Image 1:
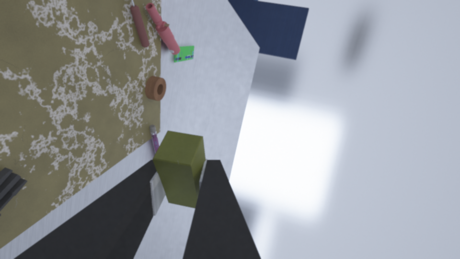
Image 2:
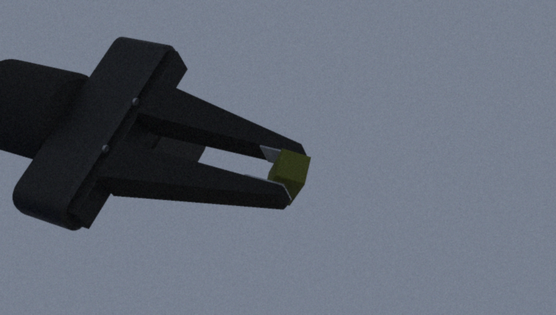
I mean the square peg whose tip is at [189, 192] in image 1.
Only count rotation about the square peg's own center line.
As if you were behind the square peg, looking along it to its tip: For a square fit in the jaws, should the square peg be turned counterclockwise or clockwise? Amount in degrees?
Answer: 12° counterclockwise
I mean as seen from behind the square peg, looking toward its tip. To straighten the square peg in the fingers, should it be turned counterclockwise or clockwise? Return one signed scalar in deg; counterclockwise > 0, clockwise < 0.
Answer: +12
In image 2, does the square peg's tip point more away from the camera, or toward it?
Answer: toward
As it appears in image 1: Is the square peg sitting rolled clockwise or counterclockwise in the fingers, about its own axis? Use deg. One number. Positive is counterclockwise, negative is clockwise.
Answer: -12
